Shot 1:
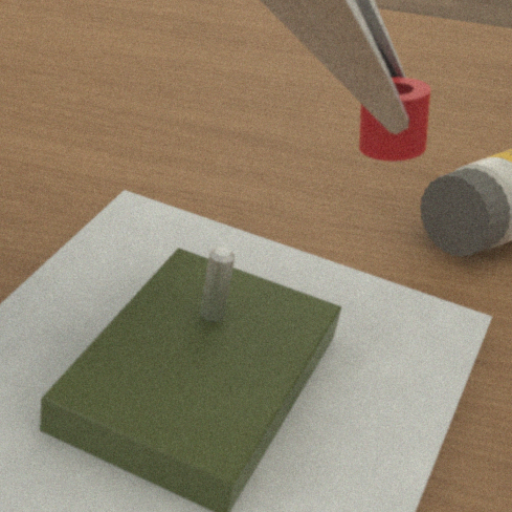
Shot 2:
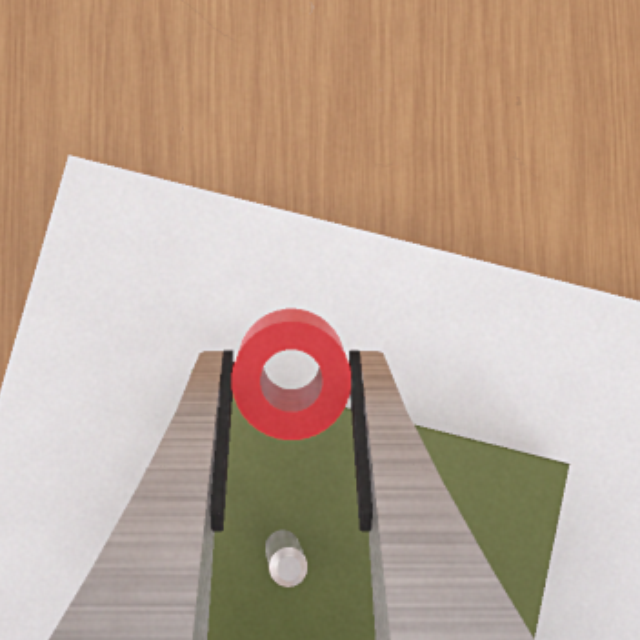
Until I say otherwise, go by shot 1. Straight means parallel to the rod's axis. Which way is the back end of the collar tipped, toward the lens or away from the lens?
Away from the lens

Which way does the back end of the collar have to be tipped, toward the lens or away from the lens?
Toward the lens

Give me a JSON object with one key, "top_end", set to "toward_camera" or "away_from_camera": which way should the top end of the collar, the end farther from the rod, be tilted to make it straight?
{"top_end": "toward_camera"}

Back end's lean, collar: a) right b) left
b

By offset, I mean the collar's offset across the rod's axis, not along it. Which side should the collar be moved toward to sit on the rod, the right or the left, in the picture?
left

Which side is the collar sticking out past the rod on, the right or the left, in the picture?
right

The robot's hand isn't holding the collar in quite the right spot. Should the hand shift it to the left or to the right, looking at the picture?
It should shift it to the left.
